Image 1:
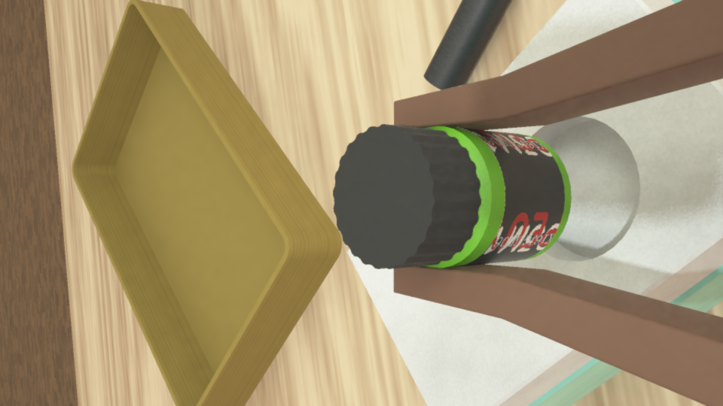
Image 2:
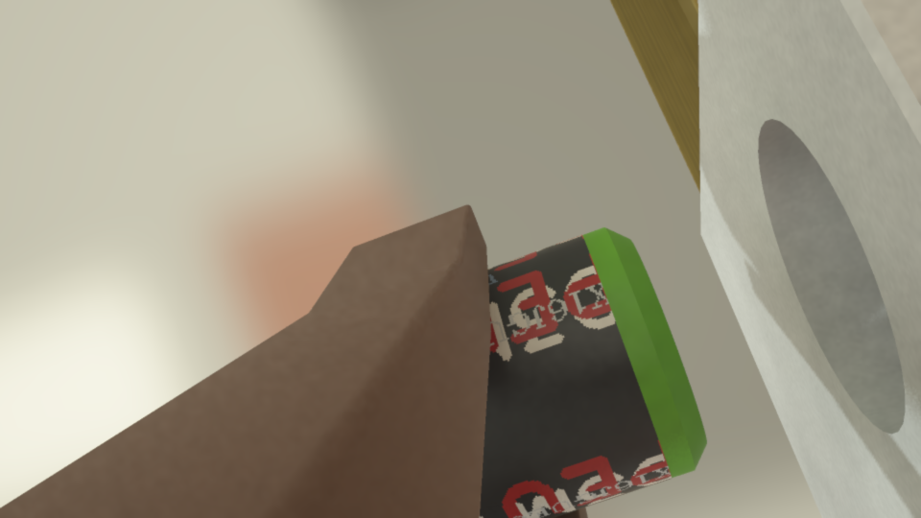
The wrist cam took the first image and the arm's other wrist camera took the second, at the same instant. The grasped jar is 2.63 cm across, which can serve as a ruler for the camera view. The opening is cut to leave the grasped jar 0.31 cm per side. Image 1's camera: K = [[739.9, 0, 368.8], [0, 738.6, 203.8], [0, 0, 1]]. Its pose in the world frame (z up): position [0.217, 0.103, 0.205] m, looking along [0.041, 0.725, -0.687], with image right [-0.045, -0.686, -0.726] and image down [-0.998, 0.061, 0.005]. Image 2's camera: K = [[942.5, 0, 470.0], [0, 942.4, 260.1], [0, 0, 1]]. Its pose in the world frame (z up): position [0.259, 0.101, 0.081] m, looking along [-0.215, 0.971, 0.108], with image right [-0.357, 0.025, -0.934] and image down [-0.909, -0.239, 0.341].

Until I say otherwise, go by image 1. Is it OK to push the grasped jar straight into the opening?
Yes. It's lined up and straight, so guide it straight in.
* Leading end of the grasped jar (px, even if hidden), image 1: (521, 197)
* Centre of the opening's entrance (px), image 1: (571, 188)
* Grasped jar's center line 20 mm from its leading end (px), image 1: (460, 197)
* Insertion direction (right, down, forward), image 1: [0.73, 0.00, 0.69]
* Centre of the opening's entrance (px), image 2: (823, 274)
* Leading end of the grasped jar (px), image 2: (666, 340)
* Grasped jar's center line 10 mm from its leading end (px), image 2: (575, 371)
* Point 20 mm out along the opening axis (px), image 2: (631, 342)
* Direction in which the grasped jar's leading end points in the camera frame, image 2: [0.93, -0.34, -0.11]
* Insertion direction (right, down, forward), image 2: [0.93, -0.34, -0.11]
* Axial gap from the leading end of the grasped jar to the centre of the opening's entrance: 16.4 mm
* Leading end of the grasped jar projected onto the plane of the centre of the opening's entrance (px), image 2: (822, 286)
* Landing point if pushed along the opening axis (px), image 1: (563, 197)
